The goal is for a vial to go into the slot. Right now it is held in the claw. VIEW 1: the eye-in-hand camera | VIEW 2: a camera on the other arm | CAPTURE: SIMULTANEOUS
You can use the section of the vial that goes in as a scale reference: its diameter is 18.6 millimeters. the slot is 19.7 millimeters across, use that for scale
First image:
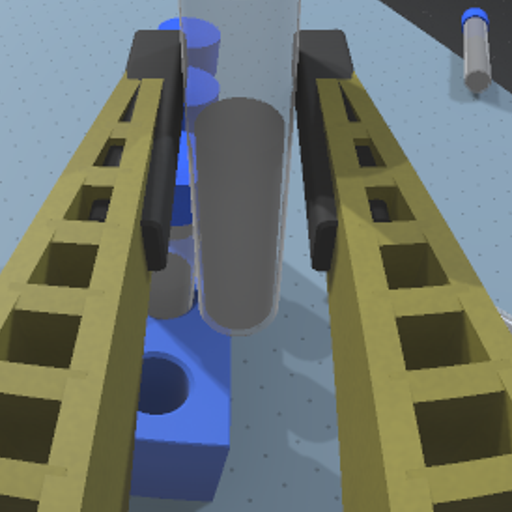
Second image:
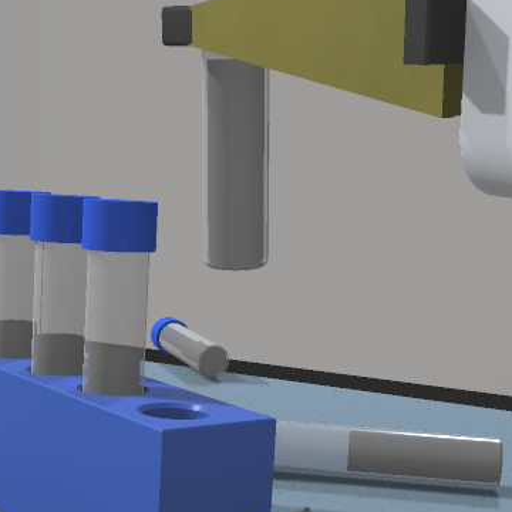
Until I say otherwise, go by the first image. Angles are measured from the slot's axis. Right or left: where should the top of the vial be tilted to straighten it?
right
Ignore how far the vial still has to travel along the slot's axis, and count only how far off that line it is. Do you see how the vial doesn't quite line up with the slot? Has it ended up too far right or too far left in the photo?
It's ended up too far right.
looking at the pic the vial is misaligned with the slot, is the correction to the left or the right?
to the left
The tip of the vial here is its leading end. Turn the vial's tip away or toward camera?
toward
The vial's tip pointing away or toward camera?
away
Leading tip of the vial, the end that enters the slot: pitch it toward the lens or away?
Toward the lens
